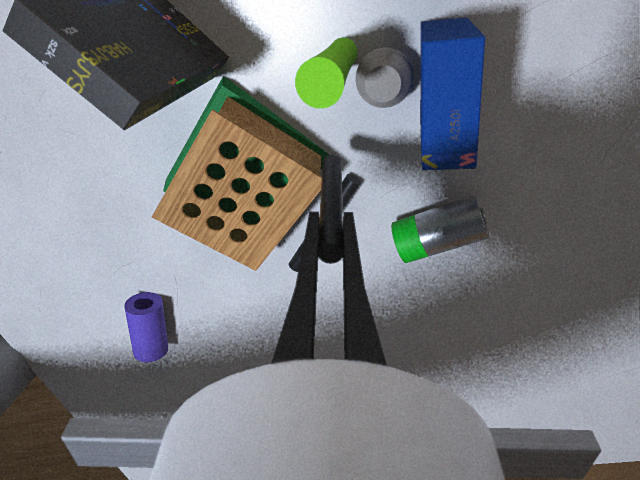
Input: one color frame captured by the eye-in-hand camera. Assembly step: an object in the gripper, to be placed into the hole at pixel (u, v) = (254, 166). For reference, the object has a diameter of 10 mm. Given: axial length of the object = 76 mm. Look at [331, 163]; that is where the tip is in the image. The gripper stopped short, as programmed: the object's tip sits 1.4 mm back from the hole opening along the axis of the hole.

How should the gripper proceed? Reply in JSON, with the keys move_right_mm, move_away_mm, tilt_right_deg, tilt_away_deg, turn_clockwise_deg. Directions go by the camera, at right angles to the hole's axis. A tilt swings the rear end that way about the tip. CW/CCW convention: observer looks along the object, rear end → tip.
{"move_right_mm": -39.7, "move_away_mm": 10.1, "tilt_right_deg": 0, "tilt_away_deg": 0, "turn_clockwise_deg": 0}
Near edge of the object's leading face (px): [333, 154]
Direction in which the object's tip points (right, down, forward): [0.03, -0.60, 0.80]
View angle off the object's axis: 27°
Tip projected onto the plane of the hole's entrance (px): [331, 162]
